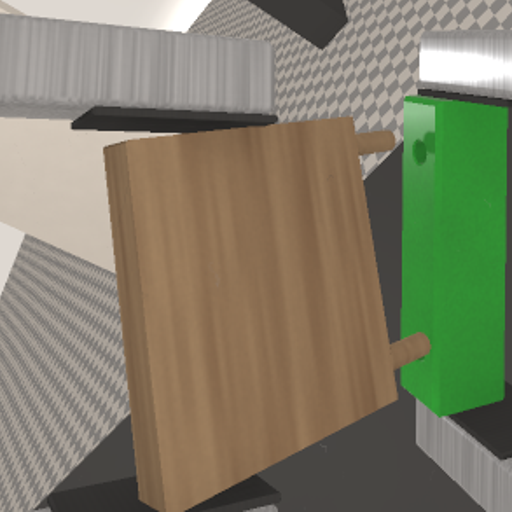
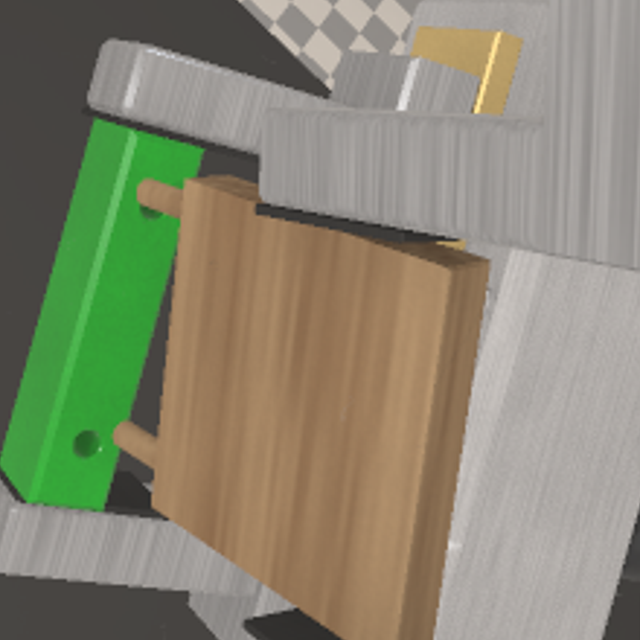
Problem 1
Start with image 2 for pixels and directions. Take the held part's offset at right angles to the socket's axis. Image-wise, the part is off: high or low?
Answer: High
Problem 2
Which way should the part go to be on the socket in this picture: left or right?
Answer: left
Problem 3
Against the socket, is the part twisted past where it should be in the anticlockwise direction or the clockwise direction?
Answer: anticlockwise
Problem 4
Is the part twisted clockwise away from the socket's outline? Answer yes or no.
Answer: No
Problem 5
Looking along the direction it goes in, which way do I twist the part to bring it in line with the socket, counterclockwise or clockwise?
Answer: Twist it 13° clockwise.
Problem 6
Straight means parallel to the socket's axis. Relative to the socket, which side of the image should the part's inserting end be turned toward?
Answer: Right
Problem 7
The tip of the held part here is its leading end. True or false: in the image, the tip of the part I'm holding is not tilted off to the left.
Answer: False
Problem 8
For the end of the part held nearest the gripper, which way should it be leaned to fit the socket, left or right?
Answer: left
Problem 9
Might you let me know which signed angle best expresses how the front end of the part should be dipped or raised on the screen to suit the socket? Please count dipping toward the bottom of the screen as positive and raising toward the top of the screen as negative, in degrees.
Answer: +5°
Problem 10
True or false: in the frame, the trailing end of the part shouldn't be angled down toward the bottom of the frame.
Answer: True
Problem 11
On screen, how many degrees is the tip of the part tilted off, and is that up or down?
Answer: 5°, up
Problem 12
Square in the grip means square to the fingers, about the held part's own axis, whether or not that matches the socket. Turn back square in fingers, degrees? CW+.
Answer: +2°
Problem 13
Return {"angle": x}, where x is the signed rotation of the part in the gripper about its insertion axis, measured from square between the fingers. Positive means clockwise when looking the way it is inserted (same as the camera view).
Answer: {"angle": -2}
